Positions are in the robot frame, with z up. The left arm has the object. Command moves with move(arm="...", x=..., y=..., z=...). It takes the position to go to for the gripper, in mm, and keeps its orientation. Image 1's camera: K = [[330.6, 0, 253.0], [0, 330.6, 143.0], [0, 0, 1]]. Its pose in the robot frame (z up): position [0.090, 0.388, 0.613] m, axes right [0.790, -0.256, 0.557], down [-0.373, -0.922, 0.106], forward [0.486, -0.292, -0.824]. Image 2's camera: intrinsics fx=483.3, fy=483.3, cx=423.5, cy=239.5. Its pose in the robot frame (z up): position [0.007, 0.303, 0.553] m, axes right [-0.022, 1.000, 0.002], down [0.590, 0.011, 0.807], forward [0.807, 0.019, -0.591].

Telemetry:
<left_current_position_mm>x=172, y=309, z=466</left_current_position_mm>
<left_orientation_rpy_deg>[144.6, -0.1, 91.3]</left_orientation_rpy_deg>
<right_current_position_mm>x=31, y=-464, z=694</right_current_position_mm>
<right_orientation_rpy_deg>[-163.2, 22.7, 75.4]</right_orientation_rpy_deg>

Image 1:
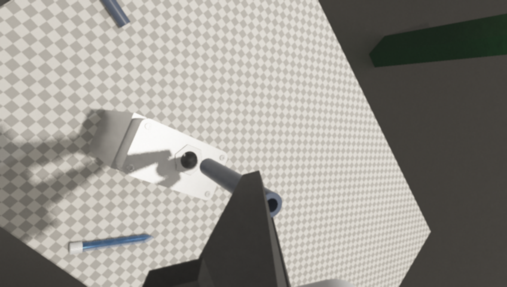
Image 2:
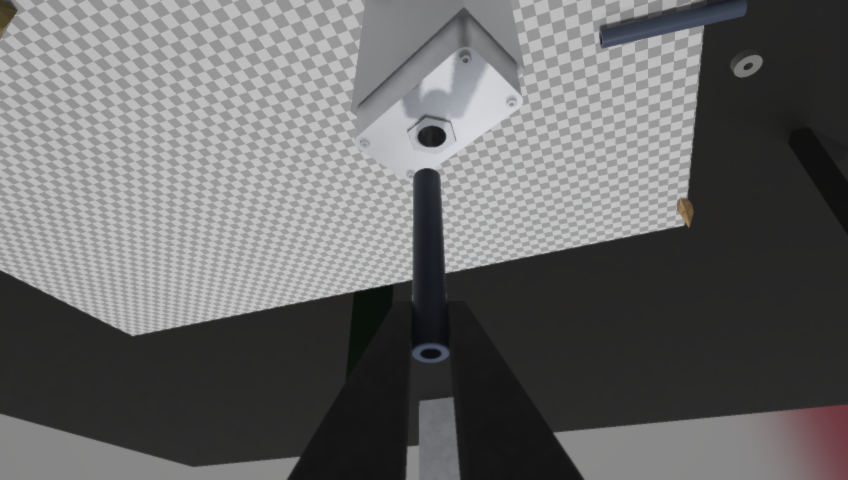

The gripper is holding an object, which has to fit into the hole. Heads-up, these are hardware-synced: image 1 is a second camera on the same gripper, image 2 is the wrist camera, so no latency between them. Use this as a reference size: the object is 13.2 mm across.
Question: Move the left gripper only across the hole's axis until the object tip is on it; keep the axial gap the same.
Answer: move(arm="left", x=169, y=312, z=466)
